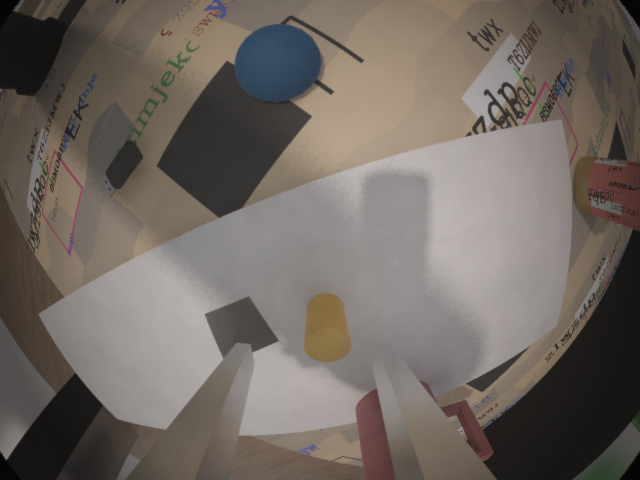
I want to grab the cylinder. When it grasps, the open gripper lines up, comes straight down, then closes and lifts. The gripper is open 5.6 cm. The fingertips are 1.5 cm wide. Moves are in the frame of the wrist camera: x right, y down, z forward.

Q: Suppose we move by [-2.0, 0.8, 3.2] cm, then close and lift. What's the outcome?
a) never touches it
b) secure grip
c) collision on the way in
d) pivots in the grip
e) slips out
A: c

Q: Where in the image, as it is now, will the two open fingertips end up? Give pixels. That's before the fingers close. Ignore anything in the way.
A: [235, 338] and [327, 341]

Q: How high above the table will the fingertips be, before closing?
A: 1.1 cm

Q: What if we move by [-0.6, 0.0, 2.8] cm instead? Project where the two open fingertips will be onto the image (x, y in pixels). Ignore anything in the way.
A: [254, 331] and [352, 331]

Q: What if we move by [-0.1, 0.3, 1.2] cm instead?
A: [257, 348] and [366, 348]
